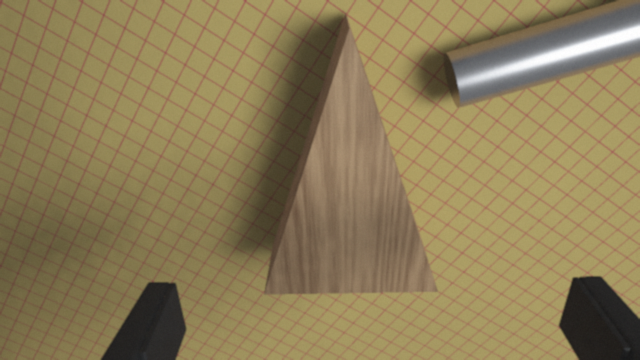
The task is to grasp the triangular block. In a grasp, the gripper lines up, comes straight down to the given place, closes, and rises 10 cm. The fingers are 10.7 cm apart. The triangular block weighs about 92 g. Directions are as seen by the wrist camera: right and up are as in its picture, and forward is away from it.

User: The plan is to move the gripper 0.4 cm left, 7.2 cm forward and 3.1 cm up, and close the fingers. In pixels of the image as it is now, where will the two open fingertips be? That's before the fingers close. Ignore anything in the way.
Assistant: [221, 191] and [465, 186]

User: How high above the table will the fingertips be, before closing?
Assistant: 1.4 cm

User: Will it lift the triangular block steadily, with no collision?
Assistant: Yes.

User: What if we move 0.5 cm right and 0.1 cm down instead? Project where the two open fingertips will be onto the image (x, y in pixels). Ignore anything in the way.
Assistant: [198, 311] and [582, 306]

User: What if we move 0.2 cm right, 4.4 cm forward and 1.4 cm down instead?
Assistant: [223, 310] and [506, 307]

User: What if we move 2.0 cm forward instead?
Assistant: [200, 289] and [530, 284]

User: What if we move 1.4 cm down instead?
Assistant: [181, 356] and [564, 352]

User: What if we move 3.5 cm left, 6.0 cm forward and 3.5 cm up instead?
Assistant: [142, 181] and [401, 176]
